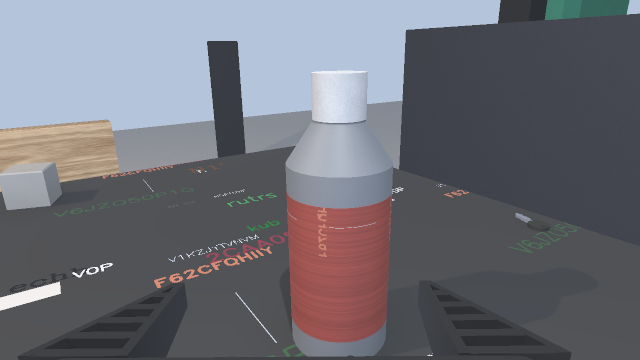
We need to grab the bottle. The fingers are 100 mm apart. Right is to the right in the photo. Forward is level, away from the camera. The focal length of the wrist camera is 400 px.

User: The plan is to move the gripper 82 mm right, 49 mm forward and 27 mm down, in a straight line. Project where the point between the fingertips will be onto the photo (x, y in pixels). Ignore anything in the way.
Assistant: (451, 282)

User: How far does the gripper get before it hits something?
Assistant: About 65 mm

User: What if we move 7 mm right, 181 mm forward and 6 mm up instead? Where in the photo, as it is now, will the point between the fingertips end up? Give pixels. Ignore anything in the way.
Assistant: (318, 165)

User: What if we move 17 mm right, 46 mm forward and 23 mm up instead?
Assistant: (336, 203)

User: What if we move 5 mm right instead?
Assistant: (314, 293)

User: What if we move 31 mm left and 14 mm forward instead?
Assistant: (235, 277)

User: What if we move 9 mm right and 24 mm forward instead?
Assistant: (322, 264)

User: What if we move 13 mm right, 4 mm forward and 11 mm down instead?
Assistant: (333, 308)

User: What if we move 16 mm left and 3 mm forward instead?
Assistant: (266, 290)

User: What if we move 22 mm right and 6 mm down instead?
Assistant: (353, 305)
